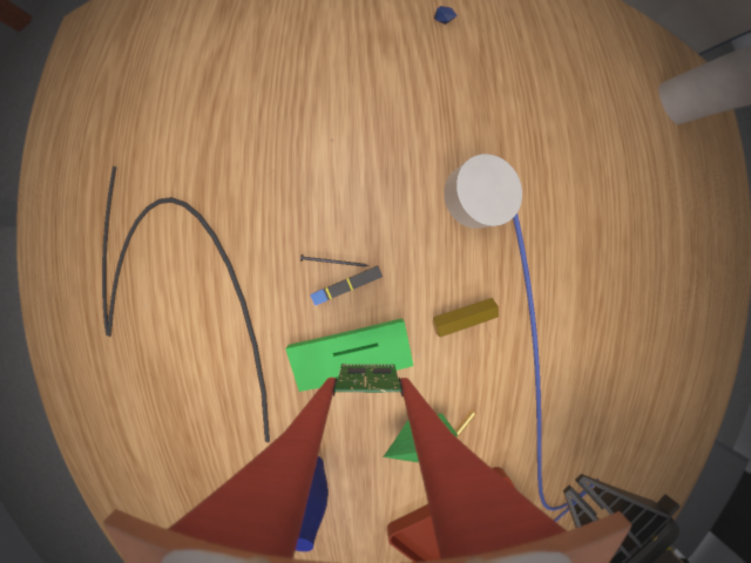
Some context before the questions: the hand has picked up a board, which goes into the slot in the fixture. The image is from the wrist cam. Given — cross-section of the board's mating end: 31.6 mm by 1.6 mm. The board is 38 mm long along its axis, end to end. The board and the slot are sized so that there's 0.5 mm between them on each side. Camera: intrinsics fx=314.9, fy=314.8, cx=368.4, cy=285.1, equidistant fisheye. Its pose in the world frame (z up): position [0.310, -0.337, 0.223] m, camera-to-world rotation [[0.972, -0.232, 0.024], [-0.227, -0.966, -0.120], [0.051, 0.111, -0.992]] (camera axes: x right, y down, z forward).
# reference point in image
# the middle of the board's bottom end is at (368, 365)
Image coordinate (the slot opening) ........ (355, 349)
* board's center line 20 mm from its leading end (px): (368, 377)
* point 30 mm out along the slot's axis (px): (355, 365)
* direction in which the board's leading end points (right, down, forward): [0.00, -0.08, 1.00]
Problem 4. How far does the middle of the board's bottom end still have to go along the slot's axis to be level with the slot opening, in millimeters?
Unclear from this far: roughly 19 to 42 mm. A closer look would settle it.
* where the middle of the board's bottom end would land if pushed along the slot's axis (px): (365, 347)
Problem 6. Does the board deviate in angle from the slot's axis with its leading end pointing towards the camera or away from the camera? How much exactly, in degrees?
2° away
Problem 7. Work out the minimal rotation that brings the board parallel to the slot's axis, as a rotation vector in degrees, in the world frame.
[2, 2, 0]
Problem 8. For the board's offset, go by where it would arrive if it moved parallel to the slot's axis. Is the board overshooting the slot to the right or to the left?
right
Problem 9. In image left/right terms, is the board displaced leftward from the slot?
No
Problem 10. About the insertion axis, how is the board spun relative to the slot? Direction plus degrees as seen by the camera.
CW 14°
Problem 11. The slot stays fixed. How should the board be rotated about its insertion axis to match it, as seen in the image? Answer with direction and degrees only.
counterclockwise 14 degrees
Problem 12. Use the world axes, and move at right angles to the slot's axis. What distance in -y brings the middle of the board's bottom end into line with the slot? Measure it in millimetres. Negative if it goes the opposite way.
0.4
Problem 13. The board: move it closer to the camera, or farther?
Farther
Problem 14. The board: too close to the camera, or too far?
Too close
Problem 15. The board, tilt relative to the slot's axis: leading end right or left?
right
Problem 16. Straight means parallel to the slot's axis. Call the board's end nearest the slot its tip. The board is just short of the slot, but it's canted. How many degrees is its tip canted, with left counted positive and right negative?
-3°
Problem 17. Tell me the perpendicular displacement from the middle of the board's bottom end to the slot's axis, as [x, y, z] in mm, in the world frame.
[-7.4, -0.4, 0.0]
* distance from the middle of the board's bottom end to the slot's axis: 7.4 mm
